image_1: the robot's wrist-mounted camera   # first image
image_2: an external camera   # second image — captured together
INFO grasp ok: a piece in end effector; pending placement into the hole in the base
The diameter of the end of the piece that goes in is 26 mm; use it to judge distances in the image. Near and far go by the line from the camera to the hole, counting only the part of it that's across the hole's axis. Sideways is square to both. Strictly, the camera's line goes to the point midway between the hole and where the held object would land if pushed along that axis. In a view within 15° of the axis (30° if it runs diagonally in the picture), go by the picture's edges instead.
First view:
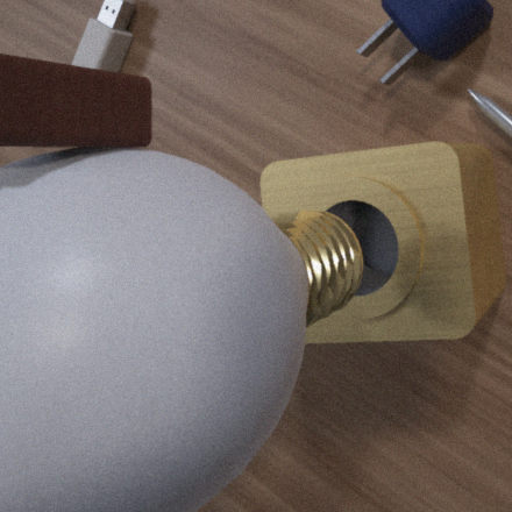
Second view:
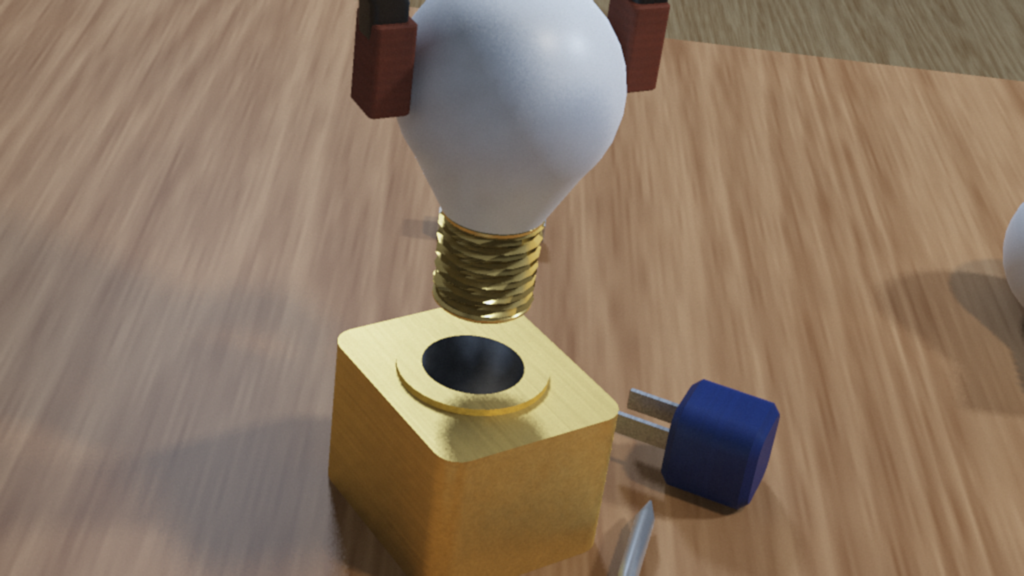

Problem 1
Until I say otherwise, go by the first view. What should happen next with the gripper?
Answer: It's lined up and straight, so guide it straight in.
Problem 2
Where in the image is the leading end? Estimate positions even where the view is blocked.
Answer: [316, 261]
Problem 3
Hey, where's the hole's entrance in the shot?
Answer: [353, 248]
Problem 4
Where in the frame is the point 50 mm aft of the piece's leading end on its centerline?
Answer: [154, 319]
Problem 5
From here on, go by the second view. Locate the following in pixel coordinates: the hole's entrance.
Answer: [473, 363]
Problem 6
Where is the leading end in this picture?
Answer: [481, 298]
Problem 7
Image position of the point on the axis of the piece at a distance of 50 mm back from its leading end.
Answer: [505, 117]
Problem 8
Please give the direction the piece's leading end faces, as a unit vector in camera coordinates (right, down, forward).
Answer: [-0.12, 0.85, 0.52]
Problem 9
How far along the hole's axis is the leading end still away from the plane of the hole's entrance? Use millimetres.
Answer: 20 mm
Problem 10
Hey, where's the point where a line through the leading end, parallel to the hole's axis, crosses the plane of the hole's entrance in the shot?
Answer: [473, 363]
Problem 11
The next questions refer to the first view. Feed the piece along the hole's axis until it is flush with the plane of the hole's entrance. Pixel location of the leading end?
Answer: [353, 248]
